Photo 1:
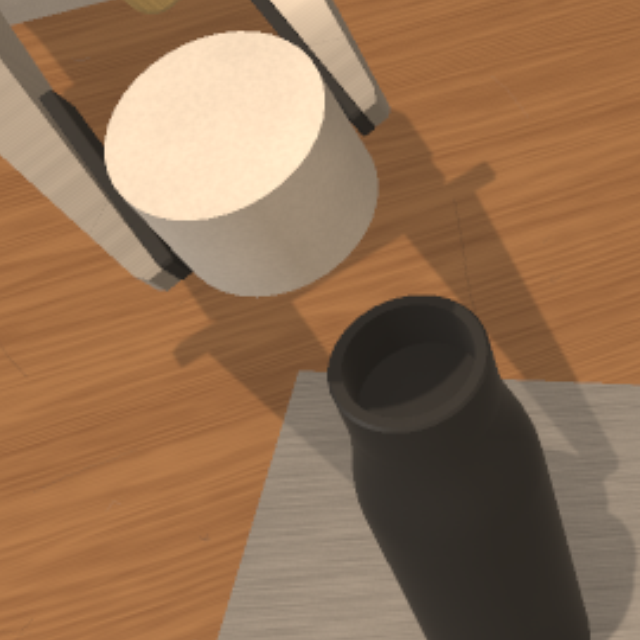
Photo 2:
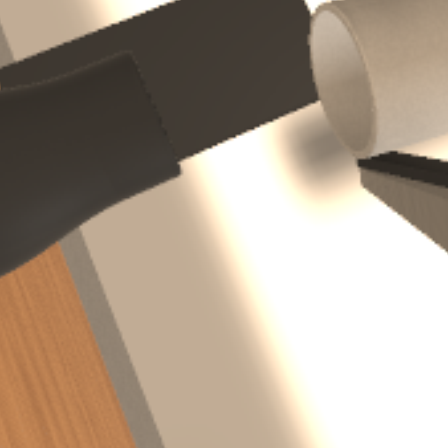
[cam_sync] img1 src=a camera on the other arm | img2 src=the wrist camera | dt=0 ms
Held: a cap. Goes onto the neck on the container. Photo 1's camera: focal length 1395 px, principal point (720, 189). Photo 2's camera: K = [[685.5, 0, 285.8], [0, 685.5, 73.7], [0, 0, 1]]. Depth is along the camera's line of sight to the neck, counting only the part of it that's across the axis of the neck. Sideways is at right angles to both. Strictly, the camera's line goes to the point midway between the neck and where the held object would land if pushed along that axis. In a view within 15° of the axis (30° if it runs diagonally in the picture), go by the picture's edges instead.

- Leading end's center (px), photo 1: (278, 205)
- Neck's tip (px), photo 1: (408, 359)
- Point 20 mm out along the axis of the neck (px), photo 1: (381, 288)
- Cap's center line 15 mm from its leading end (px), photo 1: (237, 152)
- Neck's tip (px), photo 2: (156, 111)
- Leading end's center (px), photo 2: (339, 81)
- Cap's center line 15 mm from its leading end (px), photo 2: (409, 63)
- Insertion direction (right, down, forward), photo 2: [-0.91, 0.38, -0.18]
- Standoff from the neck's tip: 33.6 mm
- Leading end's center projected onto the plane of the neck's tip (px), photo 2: (173, 153)
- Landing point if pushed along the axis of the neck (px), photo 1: (334, 331)
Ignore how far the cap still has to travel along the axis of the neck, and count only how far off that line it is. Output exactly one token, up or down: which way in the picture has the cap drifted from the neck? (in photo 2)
down
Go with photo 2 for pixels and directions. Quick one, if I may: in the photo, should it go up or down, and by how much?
Up, 8.5 mm
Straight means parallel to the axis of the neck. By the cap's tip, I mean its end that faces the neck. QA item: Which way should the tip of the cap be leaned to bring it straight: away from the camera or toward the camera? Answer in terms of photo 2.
The tip should be leaned 5° away from the camera.
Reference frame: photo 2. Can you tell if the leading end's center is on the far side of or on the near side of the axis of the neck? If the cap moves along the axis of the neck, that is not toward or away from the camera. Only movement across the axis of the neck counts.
Near side
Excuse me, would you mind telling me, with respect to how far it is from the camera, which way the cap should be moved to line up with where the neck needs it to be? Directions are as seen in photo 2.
Farther from the camera
